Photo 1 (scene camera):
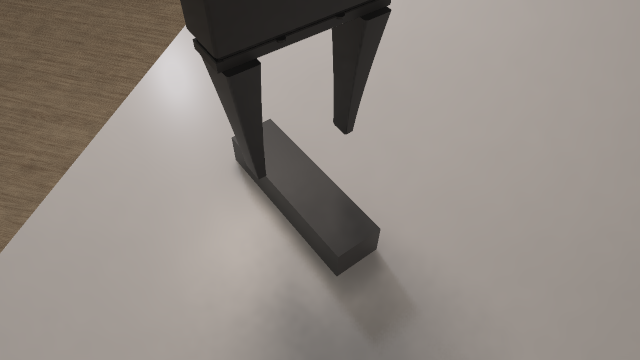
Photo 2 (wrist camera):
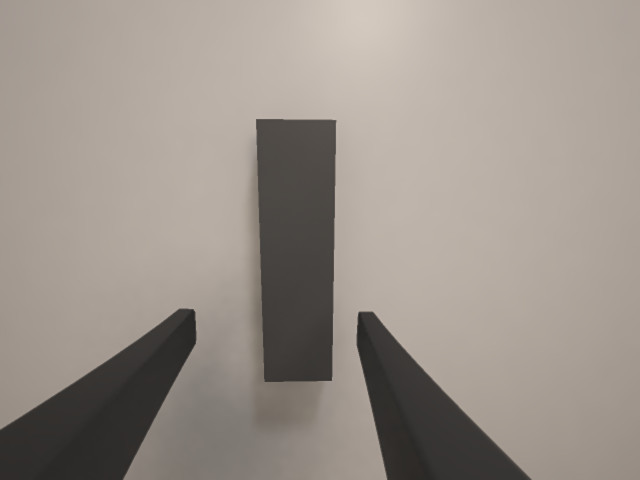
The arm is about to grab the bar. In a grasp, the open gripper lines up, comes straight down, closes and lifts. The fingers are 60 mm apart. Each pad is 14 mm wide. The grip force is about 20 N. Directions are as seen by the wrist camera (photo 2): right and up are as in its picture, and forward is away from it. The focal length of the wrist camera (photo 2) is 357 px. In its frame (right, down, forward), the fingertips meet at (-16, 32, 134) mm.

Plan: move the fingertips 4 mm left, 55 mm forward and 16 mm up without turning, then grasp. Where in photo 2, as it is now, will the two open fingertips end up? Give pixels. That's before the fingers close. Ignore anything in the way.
(223, 269) and (338, 271)

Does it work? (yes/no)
yes

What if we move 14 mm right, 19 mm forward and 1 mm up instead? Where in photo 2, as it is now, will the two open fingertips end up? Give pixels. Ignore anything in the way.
(244, 311) and (384, 313)

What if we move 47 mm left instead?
(69, 325) and (233, 327)

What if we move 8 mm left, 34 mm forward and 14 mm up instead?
(205, 277) and (333, 279)

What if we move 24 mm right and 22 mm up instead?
(260, 267) and (420, 270)

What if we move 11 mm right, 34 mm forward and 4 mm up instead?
(244, 299) and (373, 301)

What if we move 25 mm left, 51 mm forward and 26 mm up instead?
(182, 251) and (299, 253)

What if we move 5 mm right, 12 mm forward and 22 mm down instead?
(218, 373) and (365, 374)

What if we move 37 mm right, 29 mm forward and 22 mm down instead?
(299, 359) and (430, 360)
